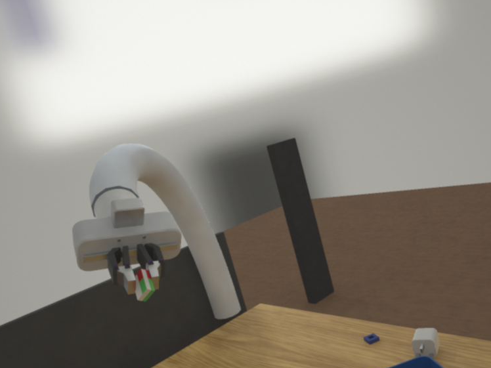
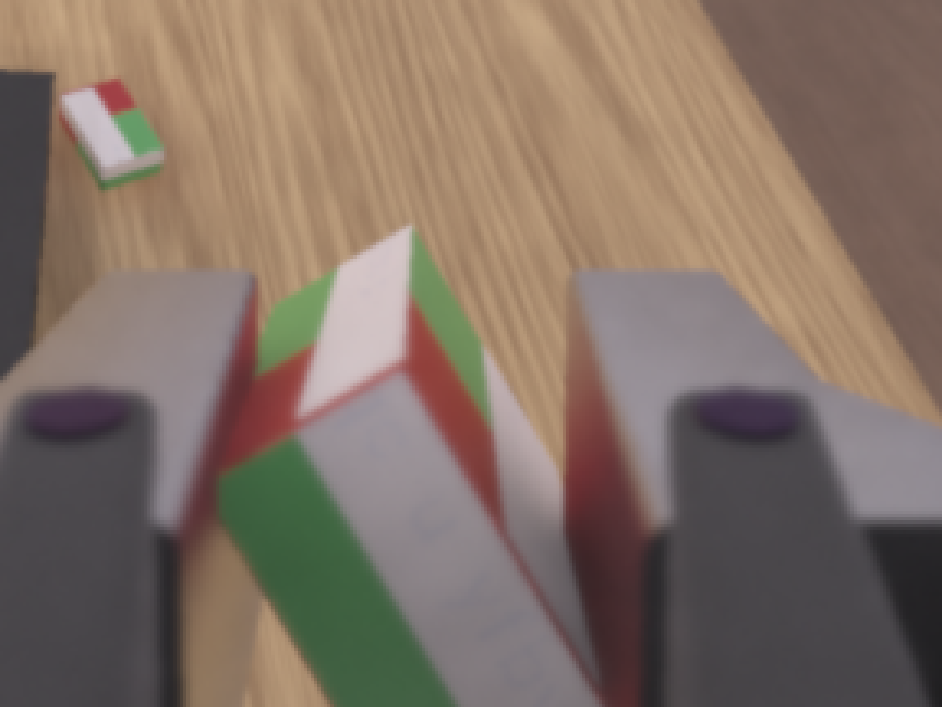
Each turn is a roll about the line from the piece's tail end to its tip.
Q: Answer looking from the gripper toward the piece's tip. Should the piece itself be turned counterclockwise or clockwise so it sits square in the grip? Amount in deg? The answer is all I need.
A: clockwise, 31 degrees

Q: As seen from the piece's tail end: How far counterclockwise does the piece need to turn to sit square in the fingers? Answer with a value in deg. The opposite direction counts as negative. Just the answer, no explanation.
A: -31

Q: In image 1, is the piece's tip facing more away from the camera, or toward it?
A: toward

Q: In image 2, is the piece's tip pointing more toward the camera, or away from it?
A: away
